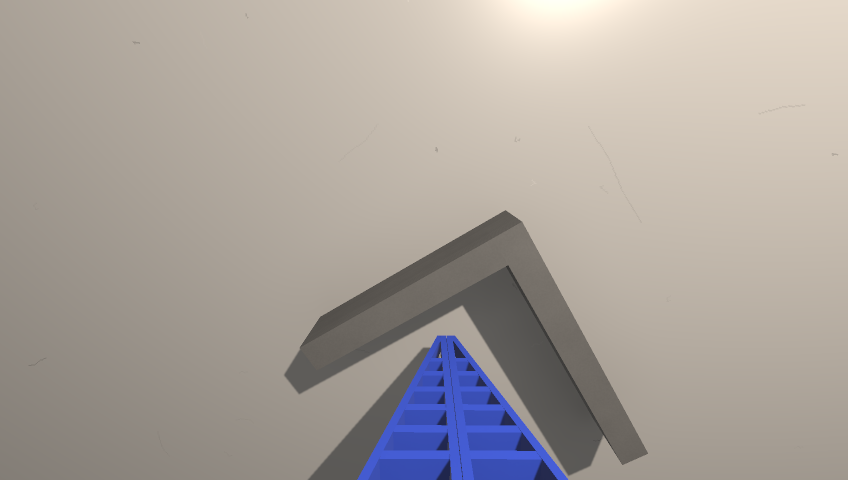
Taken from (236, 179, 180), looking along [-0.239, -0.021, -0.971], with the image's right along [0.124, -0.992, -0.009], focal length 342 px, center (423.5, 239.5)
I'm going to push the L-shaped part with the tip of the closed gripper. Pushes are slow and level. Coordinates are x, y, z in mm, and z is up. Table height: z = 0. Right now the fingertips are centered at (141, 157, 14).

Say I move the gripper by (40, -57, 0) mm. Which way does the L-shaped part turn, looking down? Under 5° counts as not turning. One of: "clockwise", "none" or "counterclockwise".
none
